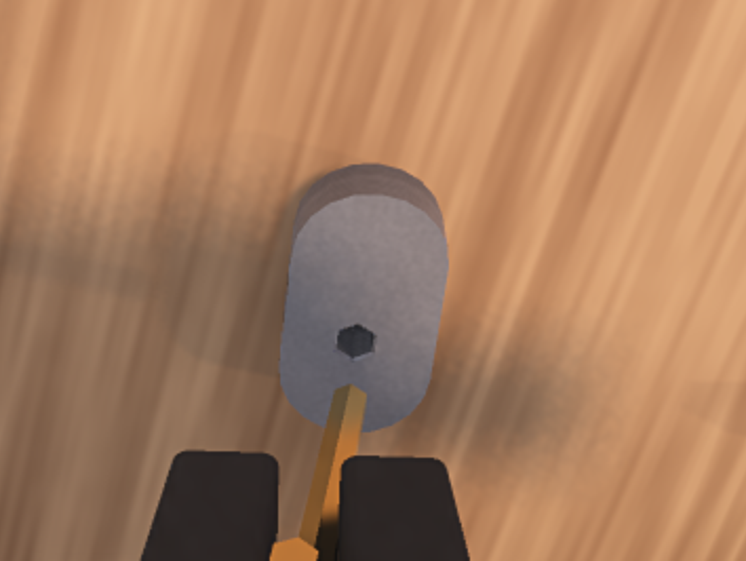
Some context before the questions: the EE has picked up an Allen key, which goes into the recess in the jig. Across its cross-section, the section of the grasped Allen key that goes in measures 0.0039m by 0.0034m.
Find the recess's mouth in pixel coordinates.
(355, 343)

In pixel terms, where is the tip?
(350, 398)

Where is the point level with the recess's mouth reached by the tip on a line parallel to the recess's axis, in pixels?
(350, 369)

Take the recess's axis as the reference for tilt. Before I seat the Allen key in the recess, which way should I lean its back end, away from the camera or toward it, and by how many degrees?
Away from the camera, by 3 degrees.

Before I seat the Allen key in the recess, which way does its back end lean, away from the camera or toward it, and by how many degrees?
Toward the camera, by 3 degrees.

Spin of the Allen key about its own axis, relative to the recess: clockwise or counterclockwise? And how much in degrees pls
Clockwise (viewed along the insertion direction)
counterclockwise, 4 deg

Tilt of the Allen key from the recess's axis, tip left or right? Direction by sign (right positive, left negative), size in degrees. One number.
9

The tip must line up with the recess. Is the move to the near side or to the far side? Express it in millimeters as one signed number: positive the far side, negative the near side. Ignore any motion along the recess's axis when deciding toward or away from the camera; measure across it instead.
-3.5
